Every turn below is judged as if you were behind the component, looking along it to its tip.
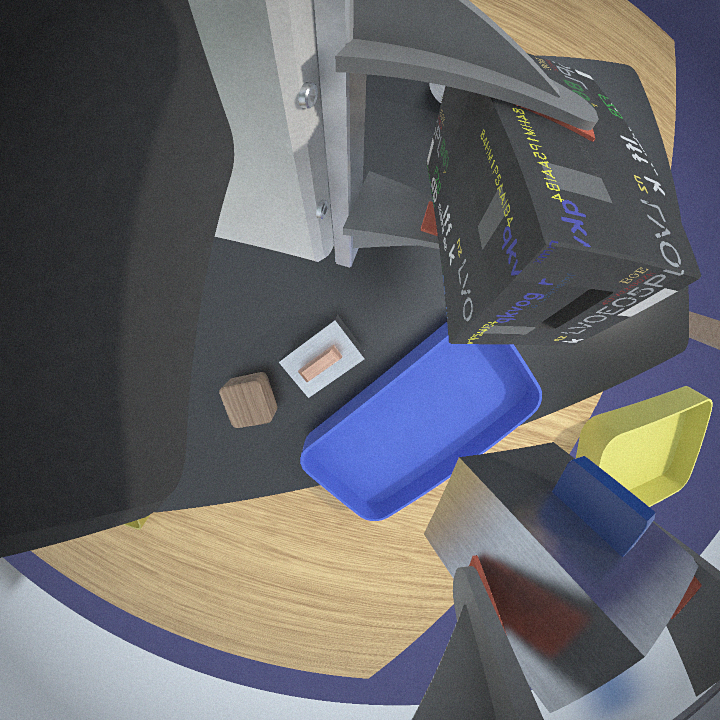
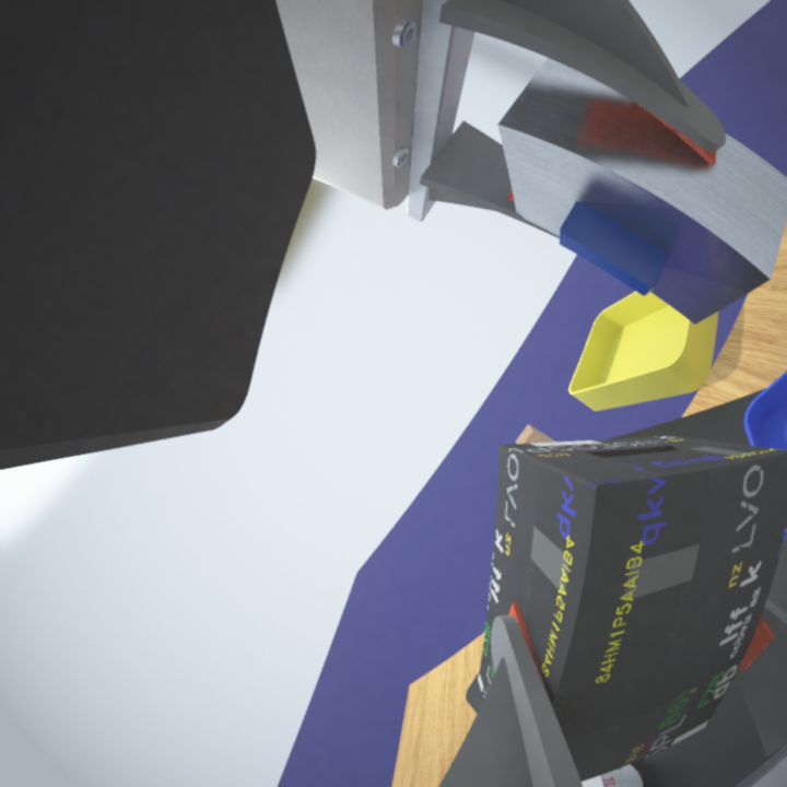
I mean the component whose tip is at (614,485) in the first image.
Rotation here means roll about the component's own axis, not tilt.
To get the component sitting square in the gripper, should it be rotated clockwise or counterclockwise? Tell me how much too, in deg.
19.6° counterclockwise
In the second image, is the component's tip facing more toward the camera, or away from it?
toward
